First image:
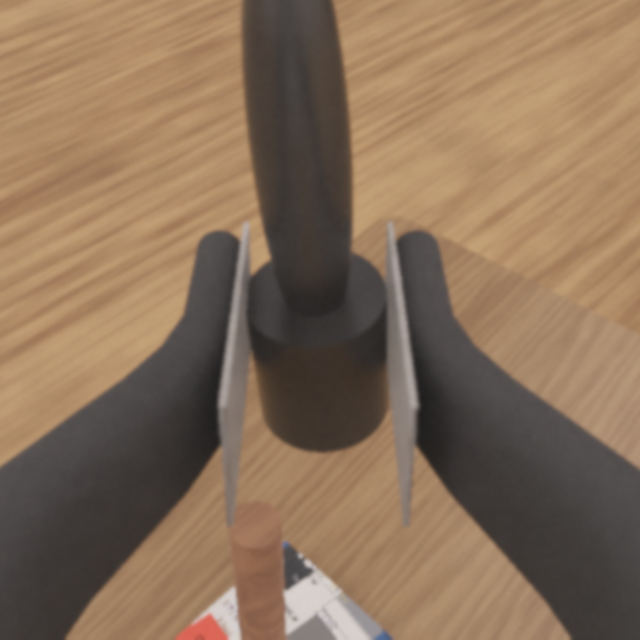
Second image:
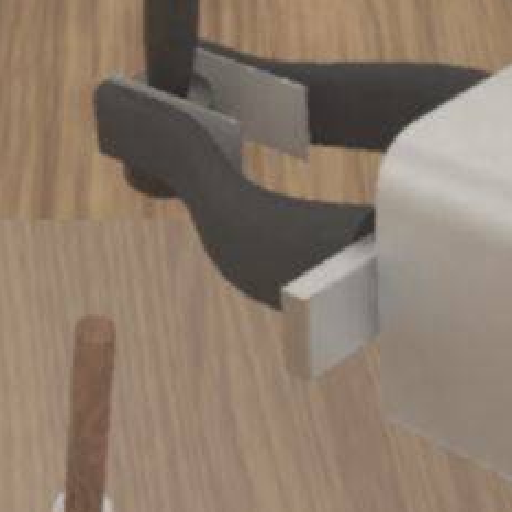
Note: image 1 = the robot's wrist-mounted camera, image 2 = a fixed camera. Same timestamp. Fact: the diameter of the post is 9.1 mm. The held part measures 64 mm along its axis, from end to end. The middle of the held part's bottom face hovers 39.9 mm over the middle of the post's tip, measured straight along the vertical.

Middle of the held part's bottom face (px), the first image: (325, 400)
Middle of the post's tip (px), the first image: (254, 524)
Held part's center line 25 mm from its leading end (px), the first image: (312, 267)
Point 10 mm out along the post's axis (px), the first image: (252, 489)
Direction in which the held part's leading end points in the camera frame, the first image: [0.07, 0.76, 0.65]
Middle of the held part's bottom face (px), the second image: (166, 172)
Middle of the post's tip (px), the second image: (95, 329)
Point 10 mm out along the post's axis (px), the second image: (97, 293)
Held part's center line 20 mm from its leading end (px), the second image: (168, 95)
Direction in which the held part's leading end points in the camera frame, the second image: [0.03, 0.81, 0.59]
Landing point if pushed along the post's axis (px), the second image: (153, 320)
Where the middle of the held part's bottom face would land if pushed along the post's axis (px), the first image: (323, 556)
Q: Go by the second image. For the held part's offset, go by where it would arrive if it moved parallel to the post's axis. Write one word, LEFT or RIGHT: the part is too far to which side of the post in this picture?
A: RIGHT
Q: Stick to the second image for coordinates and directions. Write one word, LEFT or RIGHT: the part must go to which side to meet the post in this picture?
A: LEFT
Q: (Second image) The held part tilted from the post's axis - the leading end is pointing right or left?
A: Right
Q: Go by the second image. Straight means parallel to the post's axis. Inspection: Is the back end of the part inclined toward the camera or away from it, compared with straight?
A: The back end is inclined 3° toward the camera.
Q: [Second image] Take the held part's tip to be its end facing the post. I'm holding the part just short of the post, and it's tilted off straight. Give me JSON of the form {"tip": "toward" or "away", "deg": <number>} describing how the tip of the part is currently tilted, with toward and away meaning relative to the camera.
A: {"tip": "away", "deg": 3}
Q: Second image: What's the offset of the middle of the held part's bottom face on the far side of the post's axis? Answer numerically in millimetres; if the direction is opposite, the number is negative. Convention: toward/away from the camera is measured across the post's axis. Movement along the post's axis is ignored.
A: 5
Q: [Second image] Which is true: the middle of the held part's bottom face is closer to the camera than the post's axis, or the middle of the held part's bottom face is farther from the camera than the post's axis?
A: Farther
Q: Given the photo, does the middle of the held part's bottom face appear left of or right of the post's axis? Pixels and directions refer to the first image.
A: Right
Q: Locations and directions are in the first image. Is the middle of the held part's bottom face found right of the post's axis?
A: Yes
